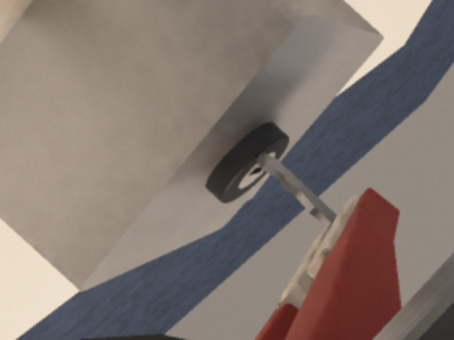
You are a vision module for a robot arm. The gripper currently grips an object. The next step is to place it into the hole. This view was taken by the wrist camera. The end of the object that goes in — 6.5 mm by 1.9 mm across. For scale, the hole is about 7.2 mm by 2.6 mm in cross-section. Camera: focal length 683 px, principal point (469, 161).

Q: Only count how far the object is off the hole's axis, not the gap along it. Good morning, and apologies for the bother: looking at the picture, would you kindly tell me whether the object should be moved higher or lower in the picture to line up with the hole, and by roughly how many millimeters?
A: Lower, by 3.0 mm

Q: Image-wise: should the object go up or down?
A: Down

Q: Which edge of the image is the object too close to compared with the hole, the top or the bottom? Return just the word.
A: top

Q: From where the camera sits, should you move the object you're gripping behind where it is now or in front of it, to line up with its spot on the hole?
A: Behind

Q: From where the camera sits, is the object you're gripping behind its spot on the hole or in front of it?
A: In front

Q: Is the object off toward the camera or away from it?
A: toward
